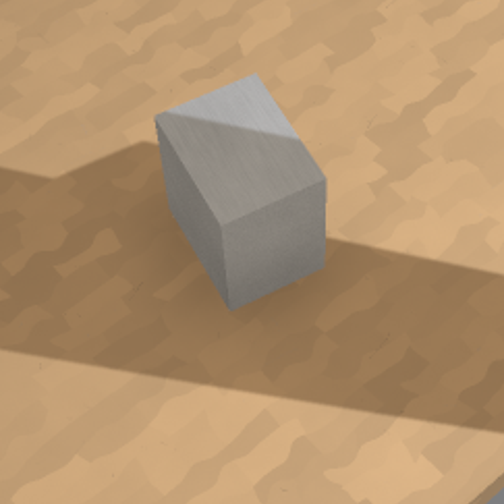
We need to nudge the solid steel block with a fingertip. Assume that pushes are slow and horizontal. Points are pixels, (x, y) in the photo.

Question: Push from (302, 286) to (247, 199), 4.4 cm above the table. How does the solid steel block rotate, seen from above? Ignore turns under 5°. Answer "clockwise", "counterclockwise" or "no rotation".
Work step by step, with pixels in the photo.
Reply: In the photo, it goes mostly up.
The center of mass is at (242, 194). Projected to the push's height, it's at (242, 186).
The push's line passes through the center of mass.
Pushing up, through the center of mass, slides it with almost no turn.
Answer: no rotation
